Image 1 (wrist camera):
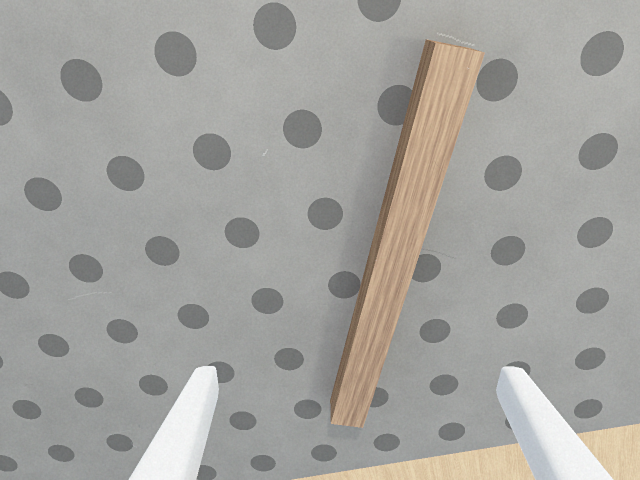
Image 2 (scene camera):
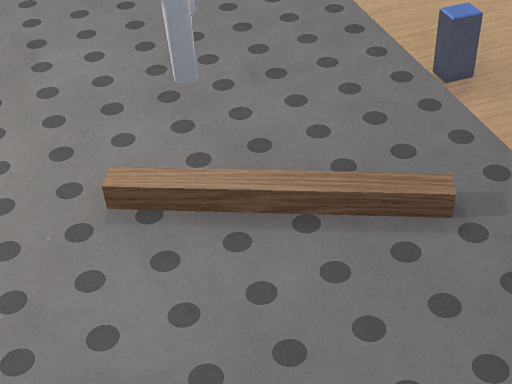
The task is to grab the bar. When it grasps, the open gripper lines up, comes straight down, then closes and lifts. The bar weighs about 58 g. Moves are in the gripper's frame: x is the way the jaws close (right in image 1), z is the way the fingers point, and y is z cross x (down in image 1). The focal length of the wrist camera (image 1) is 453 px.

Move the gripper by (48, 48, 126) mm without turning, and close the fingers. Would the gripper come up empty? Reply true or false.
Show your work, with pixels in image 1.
Open fingertips: (360, 273) and (489, 273)
Their height above the table: 12 mm
Way in: clear.
The fingers overlap it by 8 mm from their tips.
Width at the pads: 21 mm
Once gripped, the pads press on it about 5° from head-on.
Weight: about 58 g
Center of mass: (388, 268), 2 mm horizontally from the middle of where it's gripped
The pads can hold that.
Answer: false

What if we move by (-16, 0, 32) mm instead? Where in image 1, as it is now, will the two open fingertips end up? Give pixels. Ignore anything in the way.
(188, 302) and (412, 303)

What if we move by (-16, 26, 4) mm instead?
(174, 434) and (421, 434)

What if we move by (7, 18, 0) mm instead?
(248, 428) and (510, 429)
